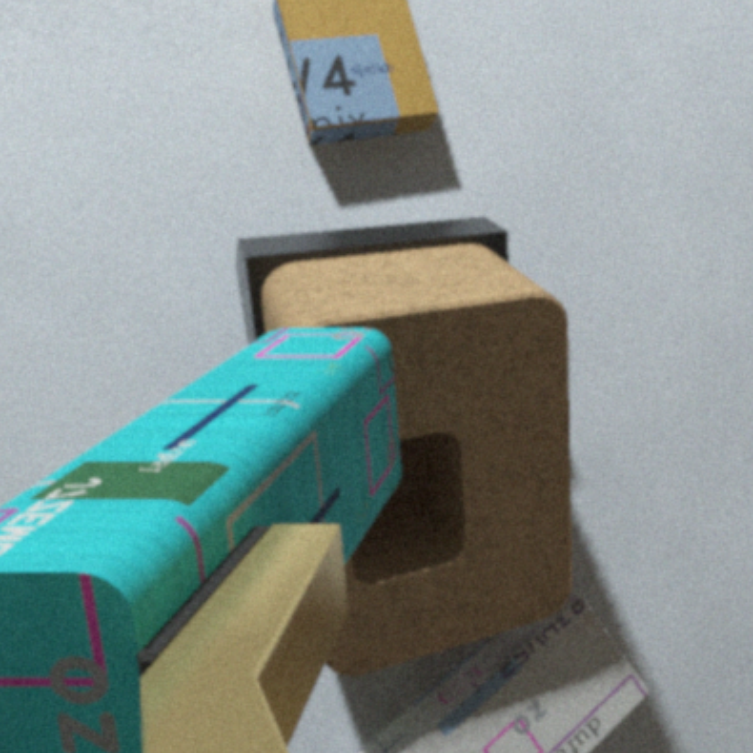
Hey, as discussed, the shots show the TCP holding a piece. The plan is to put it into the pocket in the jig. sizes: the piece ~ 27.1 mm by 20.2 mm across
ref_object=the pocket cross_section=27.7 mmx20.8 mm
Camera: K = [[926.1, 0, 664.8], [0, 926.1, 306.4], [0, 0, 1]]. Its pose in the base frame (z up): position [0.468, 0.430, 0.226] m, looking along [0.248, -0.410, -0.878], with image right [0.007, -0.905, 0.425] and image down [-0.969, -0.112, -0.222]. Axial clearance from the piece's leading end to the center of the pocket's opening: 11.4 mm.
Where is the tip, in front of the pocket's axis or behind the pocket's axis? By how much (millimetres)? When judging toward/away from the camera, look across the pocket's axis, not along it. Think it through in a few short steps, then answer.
Tip at (331, 412), pocket at (407, 508)
Gap along the axis ≈ 11.4 mm
Pushed straight in, it lands at (319, 386)
Its miss has a component of 148.6 px toward the viewer
Scale that way ≈ 5.14 px/mm
Offset = 148.6 / 5.14 = 28.9 mm
Answer: 28.9 mm in front

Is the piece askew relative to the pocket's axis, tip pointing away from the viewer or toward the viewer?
Away

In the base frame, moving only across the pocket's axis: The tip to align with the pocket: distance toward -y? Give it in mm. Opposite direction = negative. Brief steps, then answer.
Move to the right ≈ 3.7 mm, along [0.50, -0.85, 0.15]
Move away from the viewer ≈ 28.9 mm, along [-0.72, -0.51, -0.46]
y: 3.7 × -0.85 + 28.9 × -0.51 = -17.9 mm
Answer: 17.9

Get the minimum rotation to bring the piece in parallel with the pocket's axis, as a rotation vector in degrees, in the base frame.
[25, 2, 14]

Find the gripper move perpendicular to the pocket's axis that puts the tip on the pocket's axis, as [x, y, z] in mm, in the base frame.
[-19.0, -17.9, -12.9]

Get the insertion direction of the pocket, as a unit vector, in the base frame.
[0.47, 0.12, -0.87]

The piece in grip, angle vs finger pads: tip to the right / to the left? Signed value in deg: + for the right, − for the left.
0

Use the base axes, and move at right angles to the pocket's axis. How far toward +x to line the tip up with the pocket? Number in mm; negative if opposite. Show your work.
Move to the right ≈ 3.7 mm, along [0.50, -0.85, 0.15]
Move away from the viewer ≈ 28.9 mm, along [-0.72, -0.51, -0.46]
x: 3.7 × 0.5 + 28.9 × -0.72 = -19.0 mm
Answer: -19.0

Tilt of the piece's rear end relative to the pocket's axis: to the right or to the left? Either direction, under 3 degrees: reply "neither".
Left

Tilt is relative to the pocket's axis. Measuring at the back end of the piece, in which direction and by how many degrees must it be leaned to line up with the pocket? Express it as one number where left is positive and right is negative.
-26°

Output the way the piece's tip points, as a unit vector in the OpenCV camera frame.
[0.00, -0.24, 0.97]

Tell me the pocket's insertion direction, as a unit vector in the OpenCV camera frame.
[-0.48, -0.28, 0.83]

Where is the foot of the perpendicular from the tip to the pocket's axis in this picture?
(423, 539)
